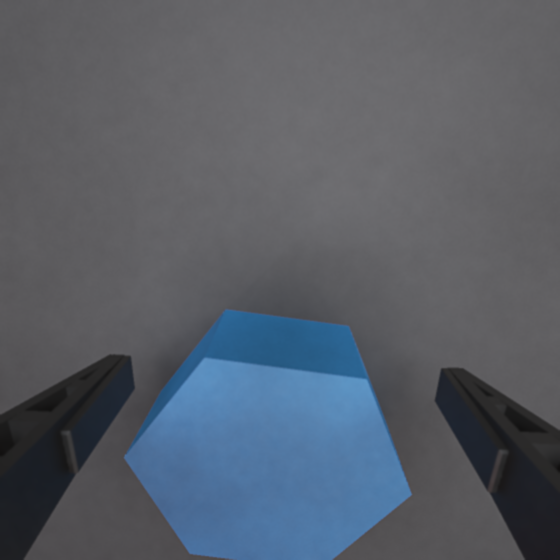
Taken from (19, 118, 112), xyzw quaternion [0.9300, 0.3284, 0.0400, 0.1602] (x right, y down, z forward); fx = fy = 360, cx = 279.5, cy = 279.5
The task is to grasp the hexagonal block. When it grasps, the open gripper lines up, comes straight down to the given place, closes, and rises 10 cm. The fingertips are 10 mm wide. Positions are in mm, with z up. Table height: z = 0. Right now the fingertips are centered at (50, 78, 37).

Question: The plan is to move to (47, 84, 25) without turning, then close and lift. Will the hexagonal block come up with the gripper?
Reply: No.

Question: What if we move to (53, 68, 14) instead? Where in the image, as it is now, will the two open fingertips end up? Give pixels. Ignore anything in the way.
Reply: (156, 357) and (392, 367)

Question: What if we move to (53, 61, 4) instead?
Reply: (155, 354) and (370, 362)
